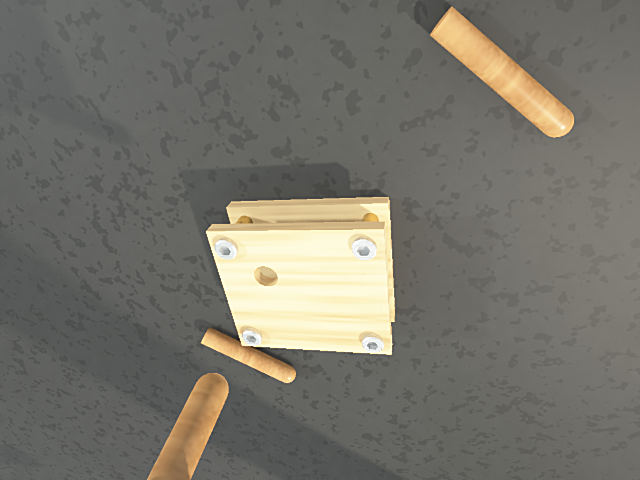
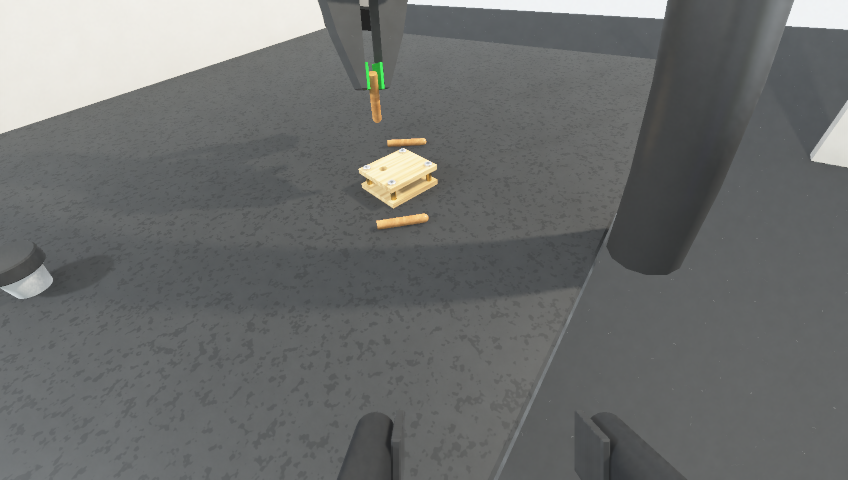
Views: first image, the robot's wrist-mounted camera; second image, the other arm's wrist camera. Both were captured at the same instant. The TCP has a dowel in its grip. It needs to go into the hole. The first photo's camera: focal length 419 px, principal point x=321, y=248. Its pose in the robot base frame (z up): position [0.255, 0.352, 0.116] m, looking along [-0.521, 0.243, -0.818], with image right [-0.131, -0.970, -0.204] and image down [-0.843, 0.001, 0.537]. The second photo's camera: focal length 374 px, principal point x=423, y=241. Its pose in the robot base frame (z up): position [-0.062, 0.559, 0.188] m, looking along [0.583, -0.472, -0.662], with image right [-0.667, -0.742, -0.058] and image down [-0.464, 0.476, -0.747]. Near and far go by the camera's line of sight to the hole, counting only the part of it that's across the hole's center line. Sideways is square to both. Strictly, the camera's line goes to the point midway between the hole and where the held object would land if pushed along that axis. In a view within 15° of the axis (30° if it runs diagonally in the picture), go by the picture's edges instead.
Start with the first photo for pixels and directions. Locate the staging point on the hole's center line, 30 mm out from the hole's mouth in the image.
x=227, y=348
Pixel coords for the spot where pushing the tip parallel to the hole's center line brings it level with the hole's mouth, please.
x=273, y=268
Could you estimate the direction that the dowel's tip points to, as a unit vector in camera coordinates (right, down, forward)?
[0.25, -0.68, 0.69]
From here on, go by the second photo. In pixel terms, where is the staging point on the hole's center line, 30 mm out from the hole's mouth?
x=378, y=137
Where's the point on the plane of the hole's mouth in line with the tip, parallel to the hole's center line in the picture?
x=383, y=166
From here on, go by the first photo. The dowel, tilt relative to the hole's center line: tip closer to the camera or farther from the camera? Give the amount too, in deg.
Closer, 11°
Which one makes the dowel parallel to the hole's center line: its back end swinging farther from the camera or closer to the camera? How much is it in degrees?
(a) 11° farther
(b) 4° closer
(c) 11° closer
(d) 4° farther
c
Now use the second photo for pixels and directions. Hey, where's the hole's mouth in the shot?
x=383, y=168
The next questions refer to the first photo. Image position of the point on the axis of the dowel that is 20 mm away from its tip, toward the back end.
x=173, y=470
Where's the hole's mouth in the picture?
x=265, y=276
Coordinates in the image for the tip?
x=218, y=375
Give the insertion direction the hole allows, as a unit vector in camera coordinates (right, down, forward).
[0.20, -0.54, 0.82]
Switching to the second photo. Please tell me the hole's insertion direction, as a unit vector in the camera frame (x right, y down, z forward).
[0.06, 0.75, 0.66]
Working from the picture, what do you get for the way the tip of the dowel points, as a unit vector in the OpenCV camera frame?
[0.00, 0.61, 0.79]
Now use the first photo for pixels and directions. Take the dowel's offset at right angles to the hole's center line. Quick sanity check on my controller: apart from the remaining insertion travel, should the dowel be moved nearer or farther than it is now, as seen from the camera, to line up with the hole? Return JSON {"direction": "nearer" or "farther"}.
{"direction": "farther"}
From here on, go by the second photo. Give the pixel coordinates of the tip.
x=377, y=122
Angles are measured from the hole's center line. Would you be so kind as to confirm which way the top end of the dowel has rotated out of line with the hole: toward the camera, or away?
Toward
